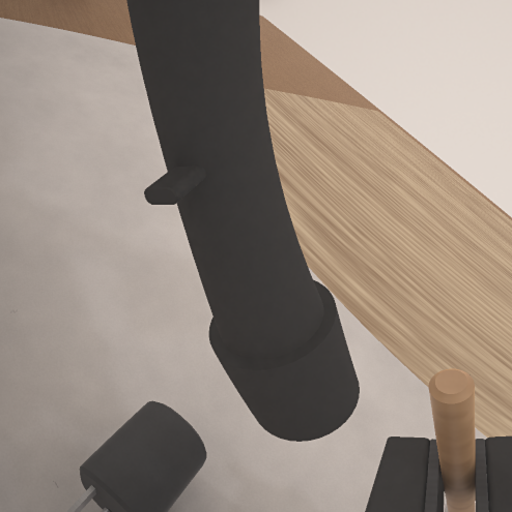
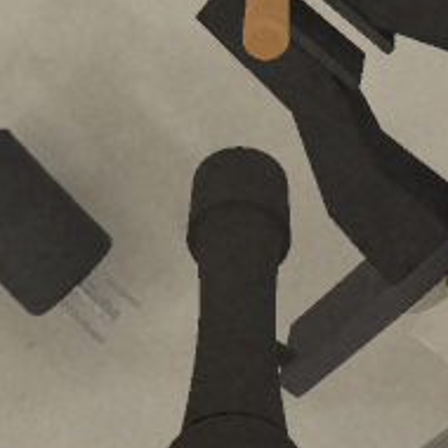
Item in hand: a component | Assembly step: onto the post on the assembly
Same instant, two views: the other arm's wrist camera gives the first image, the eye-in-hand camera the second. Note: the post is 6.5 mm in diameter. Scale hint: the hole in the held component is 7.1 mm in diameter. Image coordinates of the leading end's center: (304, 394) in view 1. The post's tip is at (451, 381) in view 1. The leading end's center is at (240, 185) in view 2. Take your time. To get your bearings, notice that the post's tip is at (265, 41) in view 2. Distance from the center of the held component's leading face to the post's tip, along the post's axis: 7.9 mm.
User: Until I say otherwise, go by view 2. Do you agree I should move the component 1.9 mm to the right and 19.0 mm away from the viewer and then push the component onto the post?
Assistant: No. That move goes the wrong way. Shift the component 1.9 mm to the right and 19.0 mm toward the viewer. Then push it straight on.
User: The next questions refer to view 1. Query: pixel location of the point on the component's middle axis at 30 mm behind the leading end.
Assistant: (218, 149)
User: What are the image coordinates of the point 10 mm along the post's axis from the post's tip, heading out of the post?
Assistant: (447, 332)
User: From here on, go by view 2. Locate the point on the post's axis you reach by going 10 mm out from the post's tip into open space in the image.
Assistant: (263, 74)
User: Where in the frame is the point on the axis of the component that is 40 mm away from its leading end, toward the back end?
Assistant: (235, 394)
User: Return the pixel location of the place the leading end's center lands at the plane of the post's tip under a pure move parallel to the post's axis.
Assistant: (242, 156)
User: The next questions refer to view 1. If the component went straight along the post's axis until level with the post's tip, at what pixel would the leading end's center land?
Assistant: (322, 429)
